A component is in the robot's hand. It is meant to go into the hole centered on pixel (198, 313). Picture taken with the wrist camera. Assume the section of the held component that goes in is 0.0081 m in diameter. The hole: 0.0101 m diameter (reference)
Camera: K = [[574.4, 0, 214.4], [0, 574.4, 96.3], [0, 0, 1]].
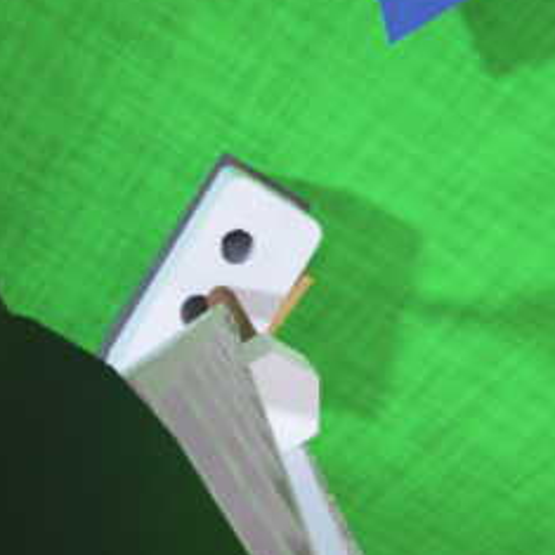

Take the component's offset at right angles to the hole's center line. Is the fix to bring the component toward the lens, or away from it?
Away from the lens, 3 mm.
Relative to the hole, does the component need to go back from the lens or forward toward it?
Back from the lens, 3 mm.
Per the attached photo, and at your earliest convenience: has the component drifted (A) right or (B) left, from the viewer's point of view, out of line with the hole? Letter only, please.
A
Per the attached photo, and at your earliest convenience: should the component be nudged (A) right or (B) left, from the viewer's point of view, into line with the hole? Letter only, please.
B
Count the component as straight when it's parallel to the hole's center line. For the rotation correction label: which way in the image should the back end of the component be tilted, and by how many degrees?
Left, 5°
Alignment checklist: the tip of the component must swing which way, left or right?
right
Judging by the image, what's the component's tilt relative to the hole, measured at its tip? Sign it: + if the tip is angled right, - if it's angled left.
-5°
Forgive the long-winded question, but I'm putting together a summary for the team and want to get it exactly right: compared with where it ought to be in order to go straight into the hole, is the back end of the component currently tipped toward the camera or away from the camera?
Toward
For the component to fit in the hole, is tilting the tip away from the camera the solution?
No
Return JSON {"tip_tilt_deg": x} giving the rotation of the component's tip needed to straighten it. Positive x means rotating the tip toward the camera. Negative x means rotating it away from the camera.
{"tip_tilt_deg": 2}
